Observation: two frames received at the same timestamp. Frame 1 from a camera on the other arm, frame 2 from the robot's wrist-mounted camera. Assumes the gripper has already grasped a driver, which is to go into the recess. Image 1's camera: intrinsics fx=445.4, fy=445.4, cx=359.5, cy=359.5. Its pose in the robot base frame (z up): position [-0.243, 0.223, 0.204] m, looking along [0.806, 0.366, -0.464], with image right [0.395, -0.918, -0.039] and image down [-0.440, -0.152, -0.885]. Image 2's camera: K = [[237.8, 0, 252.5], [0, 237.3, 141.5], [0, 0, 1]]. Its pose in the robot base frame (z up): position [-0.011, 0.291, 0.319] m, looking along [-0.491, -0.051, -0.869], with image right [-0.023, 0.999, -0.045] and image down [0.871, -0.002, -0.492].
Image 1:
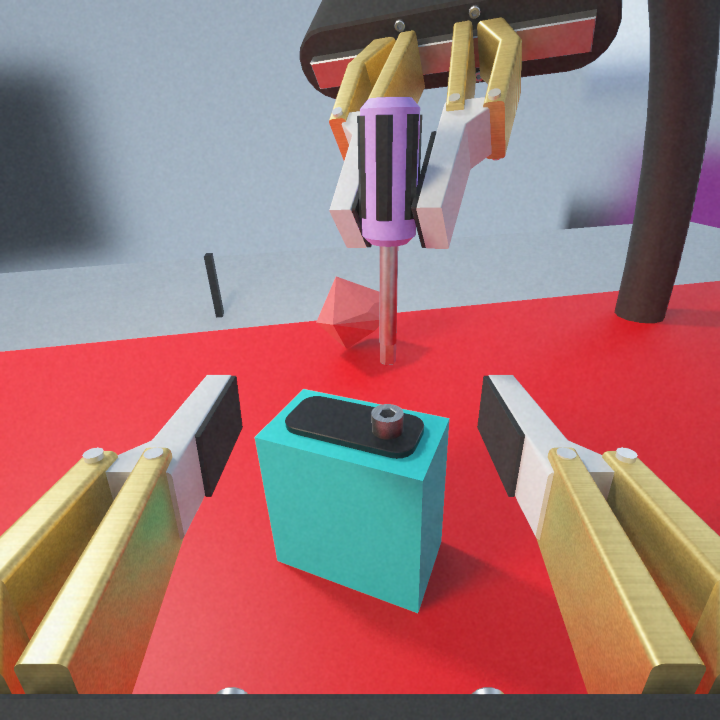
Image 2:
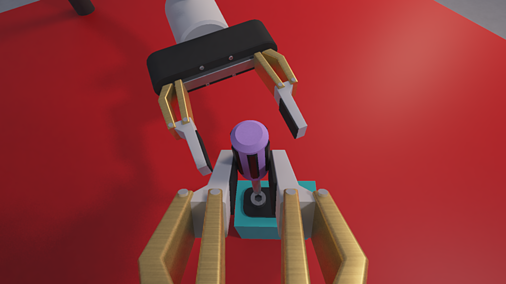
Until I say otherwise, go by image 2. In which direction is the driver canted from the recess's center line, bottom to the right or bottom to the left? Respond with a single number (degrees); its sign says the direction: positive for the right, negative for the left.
1

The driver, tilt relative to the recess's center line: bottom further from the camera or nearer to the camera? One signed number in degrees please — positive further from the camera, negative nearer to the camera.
0
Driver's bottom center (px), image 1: (387, 362)
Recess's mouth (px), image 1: (387, 412)
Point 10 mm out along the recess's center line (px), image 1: (387, 394)
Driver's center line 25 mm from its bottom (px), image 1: (388, 309)
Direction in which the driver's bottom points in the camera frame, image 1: [0.02, 0.89, 0.46]
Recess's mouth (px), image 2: (258, 197)
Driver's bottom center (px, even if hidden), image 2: (257, 191)
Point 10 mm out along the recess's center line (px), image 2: (257, 194)
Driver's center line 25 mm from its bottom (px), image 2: (256, 181)
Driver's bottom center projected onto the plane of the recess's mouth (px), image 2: (258, 199)
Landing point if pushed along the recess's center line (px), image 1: (388, 411)
